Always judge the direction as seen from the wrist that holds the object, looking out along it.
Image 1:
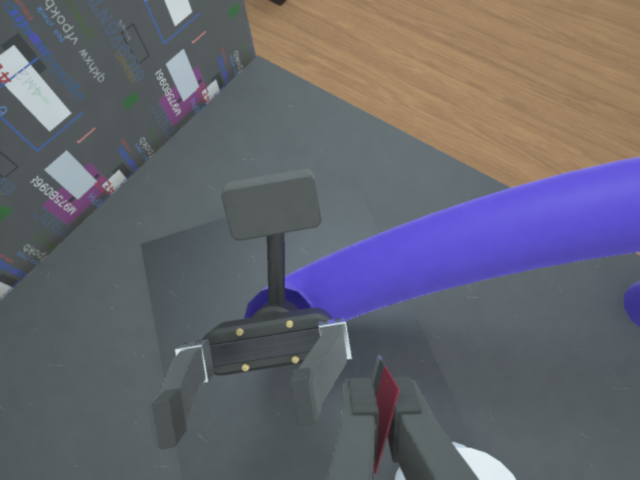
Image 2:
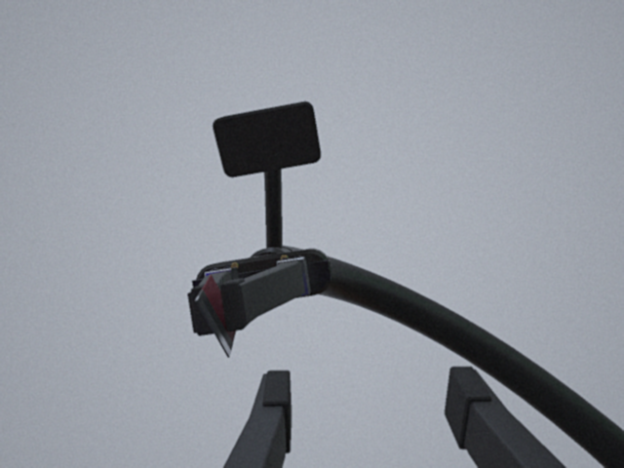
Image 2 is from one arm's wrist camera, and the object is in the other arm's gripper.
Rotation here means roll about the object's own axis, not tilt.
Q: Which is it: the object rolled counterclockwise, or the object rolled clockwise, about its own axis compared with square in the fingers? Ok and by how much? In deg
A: 15 degrees clockwise
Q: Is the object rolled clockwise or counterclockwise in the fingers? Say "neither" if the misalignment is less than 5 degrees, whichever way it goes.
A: Clockwise
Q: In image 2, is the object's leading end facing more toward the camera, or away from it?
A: Toward
